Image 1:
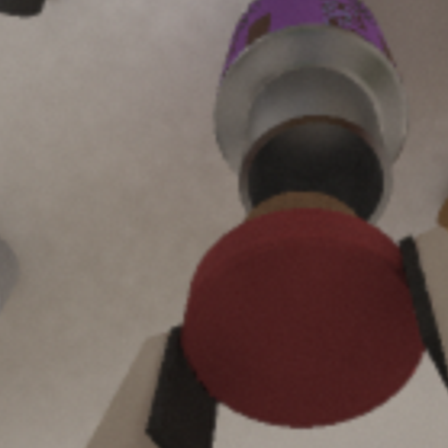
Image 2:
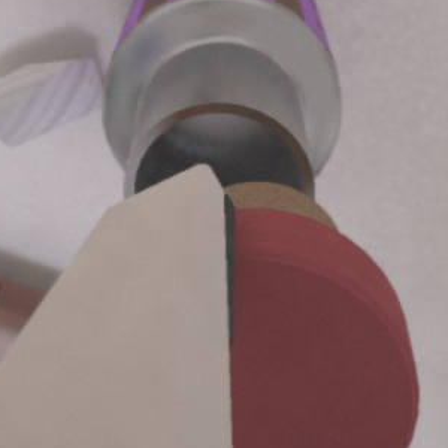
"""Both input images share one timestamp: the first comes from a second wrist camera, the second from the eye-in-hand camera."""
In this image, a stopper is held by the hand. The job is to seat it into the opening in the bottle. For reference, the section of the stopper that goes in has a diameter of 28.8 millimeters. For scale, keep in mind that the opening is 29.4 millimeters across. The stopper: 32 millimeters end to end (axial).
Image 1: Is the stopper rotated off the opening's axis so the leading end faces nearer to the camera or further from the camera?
Further

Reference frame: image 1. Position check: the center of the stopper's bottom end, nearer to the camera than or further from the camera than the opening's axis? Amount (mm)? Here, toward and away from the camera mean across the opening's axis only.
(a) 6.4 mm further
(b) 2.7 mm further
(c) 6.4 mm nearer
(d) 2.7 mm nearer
a
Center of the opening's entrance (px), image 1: (315, 185)
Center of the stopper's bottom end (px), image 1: (301, 250)
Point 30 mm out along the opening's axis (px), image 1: (320, 261)
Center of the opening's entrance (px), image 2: (219, 192)
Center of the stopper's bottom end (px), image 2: (259, 260)
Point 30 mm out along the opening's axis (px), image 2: (215, 295)
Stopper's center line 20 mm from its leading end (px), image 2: (256, 341)
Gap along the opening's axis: 16.2 mm
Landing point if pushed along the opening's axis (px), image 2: (257, 209)
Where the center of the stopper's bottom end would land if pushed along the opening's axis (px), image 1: (300, 211)
